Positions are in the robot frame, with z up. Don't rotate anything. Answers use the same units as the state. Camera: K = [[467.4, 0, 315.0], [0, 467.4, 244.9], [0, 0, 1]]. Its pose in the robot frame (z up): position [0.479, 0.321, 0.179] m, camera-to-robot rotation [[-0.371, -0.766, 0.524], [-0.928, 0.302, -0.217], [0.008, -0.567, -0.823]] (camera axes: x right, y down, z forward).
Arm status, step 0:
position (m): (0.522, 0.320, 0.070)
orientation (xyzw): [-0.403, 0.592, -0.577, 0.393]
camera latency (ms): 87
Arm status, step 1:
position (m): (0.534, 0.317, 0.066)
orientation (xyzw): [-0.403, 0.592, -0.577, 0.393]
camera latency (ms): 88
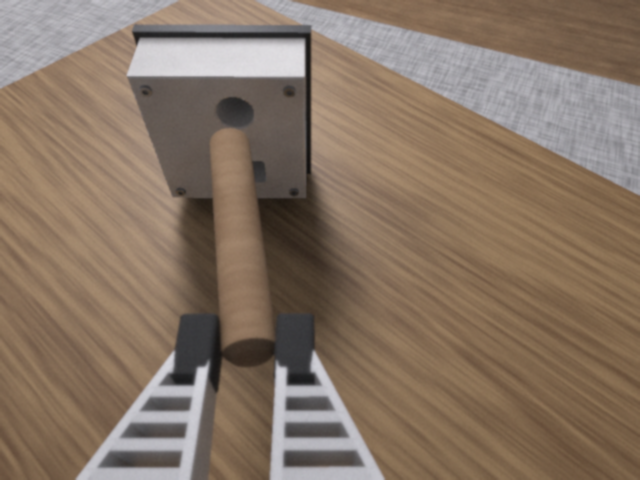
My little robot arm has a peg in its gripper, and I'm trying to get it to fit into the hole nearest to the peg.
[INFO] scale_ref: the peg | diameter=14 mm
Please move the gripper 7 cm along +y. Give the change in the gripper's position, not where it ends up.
(0.000, 0.070, 0.000)

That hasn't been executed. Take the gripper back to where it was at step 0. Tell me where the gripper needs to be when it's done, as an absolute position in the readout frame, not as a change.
(0.522, 0.320, 0.070)

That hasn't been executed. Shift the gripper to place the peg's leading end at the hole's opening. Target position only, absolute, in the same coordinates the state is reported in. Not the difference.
(0.551, 0.310, 0.063)
